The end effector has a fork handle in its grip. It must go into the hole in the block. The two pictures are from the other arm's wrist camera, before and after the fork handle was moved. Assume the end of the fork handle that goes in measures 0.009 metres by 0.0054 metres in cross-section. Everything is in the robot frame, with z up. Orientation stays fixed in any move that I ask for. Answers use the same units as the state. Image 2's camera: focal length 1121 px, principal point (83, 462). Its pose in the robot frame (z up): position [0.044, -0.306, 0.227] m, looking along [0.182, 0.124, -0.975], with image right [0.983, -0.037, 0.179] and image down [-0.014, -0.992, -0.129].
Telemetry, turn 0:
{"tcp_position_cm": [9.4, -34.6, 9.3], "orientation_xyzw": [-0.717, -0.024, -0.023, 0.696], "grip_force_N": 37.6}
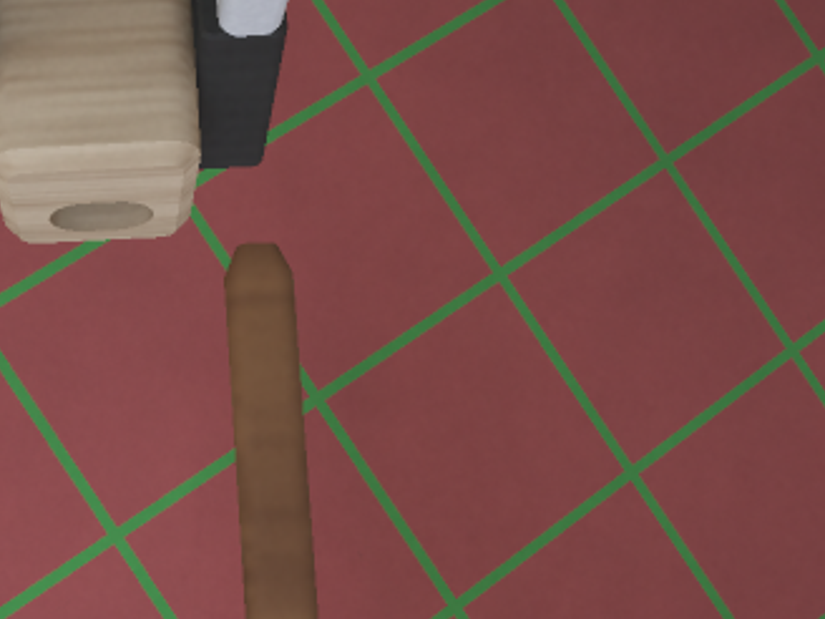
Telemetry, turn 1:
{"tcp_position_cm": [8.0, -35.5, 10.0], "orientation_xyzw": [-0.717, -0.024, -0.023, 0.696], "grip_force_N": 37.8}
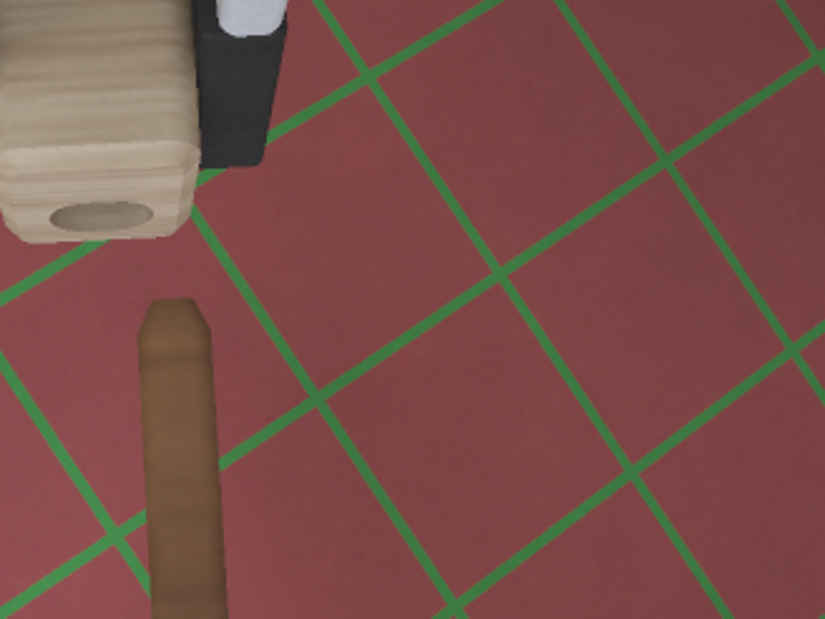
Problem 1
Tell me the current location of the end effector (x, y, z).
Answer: [8.0, -35.5, 10.0]
